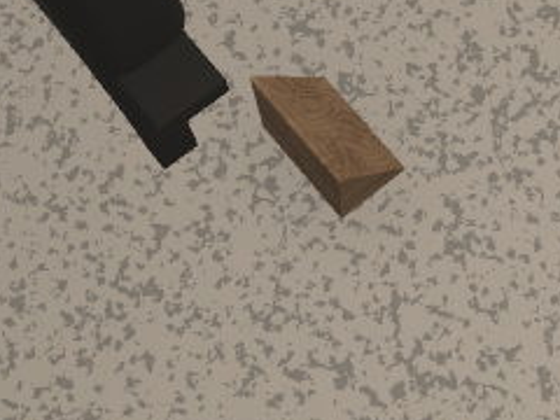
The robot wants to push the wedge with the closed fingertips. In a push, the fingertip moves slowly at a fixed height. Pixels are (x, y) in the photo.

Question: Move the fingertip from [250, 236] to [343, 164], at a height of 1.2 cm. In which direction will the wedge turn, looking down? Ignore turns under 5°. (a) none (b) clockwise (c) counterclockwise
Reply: c

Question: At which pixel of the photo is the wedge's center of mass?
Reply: [322, 141]

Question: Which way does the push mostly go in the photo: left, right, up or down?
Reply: right
